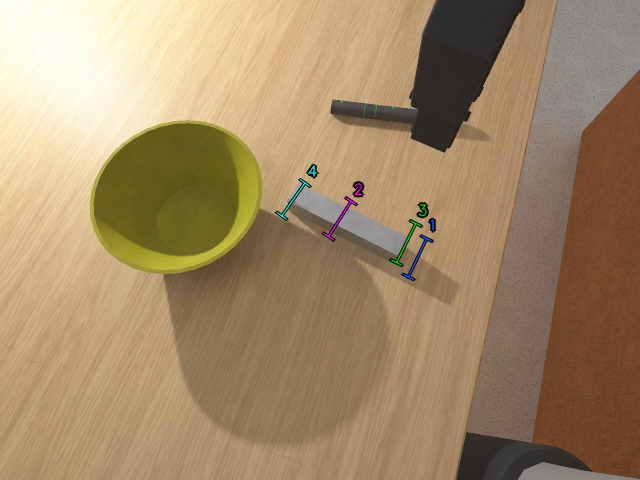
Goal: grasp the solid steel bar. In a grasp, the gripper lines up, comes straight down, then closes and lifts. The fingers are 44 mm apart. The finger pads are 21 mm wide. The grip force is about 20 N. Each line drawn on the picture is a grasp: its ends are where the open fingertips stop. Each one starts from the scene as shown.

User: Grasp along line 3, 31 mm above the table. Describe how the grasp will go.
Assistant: The fingers miss it, and close on air.

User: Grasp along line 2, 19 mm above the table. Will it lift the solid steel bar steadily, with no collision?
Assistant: Yes.
